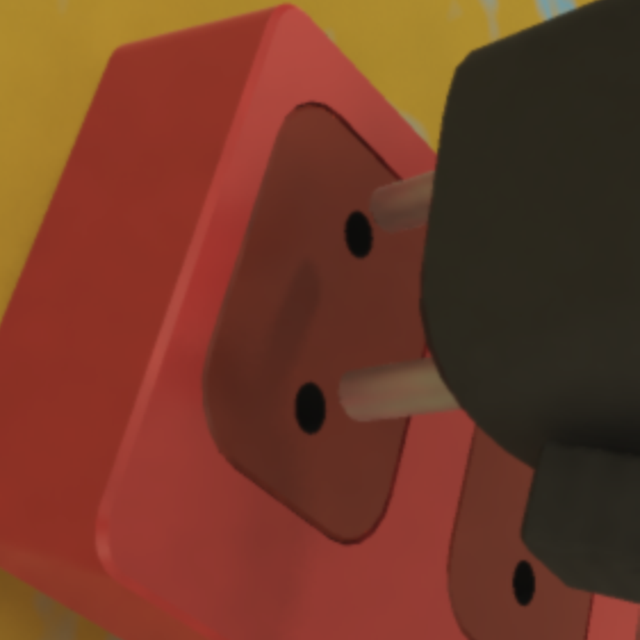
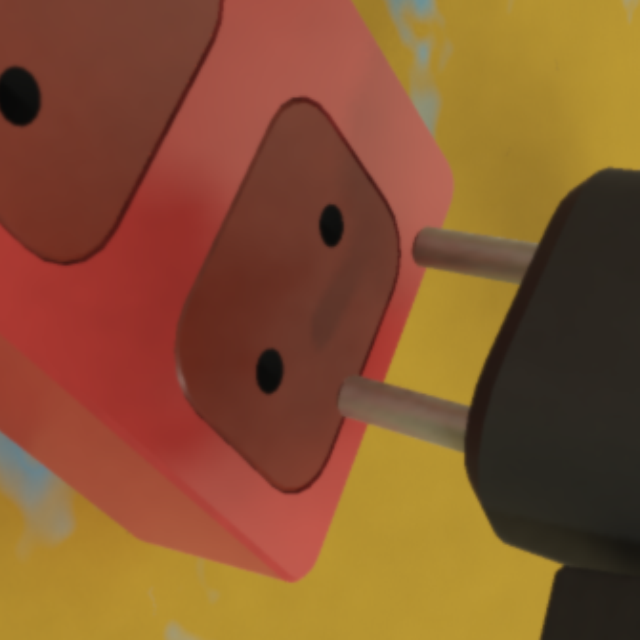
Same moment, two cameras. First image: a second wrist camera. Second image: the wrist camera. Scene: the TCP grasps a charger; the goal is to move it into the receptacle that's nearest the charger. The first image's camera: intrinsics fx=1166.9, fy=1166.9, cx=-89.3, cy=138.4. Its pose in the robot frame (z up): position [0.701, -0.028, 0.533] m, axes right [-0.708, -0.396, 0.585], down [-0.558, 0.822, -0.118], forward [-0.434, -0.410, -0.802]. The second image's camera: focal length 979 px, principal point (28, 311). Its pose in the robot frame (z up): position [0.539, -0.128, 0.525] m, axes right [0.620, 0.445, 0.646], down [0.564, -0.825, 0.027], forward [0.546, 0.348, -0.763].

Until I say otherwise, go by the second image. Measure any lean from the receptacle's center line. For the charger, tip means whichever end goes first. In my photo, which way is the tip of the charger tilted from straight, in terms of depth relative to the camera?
Toward the camera

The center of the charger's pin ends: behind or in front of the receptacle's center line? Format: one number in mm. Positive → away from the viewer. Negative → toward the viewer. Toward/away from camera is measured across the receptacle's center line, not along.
5

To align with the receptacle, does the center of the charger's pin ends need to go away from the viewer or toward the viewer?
toward

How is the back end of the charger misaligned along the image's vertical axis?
Tilted down

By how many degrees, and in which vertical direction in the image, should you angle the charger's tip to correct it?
10° down
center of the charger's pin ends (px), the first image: (368, 300)
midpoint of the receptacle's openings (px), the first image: (335, 318)
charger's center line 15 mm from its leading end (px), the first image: (520, 265)
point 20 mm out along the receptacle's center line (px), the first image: (546, 319)
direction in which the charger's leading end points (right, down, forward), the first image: [-0.49, 0.30, 0.82]
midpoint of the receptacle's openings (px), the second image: (301, 296)
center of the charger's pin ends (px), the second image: (382, 318)
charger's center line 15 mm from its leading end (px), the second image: (532, 351)
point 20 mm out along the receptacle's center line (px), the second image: (489, 299)
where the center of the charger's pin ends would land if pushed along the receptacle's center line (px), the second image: (326, 316)
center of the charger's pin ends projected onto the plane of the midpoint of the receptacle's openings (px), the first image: (303, 300)
